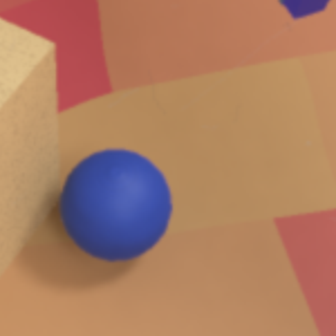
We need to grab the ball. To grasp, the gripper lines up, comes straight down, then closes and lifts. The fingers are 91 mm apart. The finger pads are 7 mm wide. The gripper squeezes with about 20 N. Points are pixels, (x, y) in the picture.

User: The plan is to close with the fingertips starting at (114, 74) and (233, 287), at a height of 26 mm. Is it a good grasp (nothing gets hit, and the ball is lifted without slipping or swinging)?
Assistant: No
